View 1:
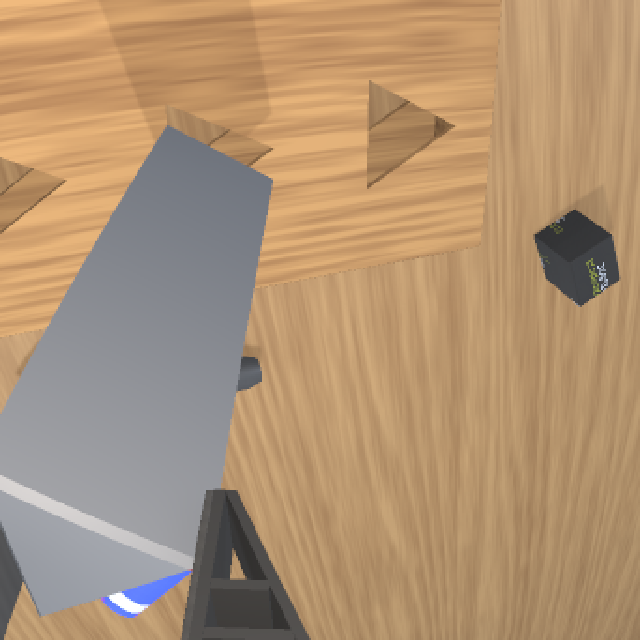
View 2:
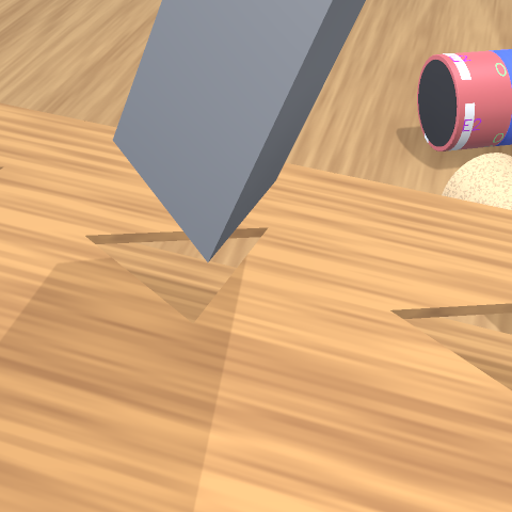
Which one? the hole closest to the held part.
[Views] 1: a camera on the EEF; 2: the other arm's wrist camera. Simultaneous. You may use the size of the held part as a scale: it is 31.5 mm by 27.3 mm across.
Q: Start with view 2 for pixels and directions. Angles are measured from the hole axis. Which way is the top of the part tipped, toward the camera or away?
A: toward

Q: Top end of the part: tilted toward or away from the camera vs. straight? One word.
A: toward

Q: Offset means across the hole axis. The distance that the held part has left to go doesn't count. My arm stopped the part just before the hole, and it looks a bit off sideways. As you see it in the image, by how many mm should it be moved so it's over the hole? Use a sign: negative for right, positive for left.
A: +2.8 mm

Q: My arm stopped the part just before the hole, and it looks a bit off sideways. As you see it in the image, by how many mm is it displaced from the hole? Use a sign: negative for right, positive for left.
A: -2.8 mm

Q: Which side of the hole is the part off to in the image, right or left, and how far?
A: Right, 2.8 mm

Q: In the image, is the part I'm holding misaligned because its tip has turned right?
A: No

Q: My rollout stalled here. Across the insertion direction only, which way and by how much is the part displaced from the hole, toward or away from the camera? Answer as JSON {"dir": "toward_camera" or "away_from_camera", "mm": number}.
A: {"dir": "toward_camera", "mm": 0.7}
